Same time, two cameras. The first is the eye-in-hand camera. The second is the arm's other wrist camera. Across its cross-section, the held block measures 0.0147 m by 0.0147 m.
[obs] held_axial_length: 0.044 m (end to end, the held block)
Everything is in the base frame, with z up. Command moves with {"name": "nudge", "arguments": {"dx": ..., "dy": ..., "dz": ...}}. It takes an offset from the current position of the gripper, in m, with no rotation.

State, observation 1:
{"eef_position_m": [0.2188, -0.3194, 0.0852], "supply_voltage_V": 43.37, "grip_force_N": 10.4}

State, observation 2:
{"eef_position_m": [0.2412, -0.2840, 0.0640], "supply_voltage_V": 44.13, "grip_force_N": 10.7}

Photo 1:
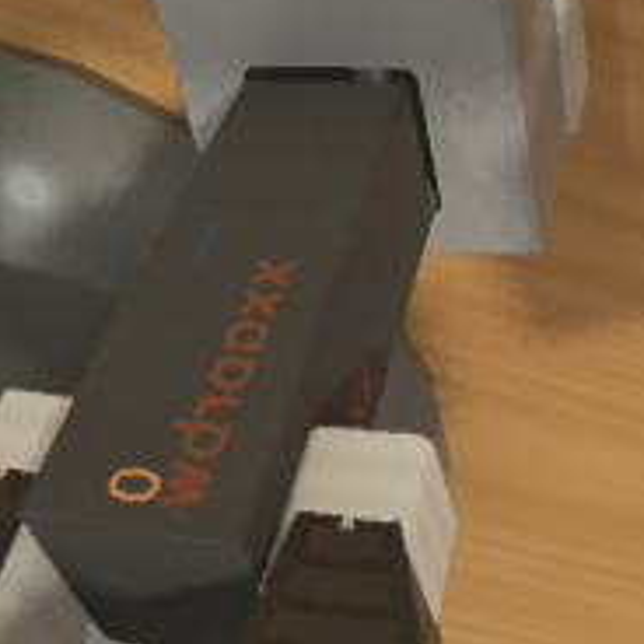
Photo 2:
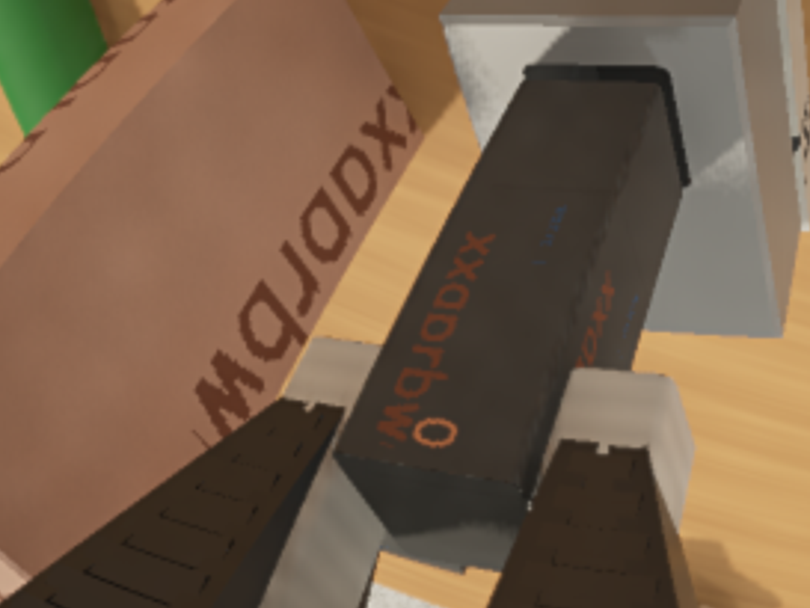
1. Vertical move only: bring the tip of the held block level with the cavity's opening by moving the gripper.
{"name": "nudge", "arguments": {"dx": 0.0000, "dy": 0.0000, "dz": -0.0018}}

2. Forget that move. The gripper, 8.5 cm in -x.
{"name": "nudge", "arguments": {"dx": -0.0850, "dy": 0.0000, "dz": 0.0000}}

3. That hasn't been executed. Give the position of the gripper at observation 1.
[0.2188, -0.3194, 0.0852]
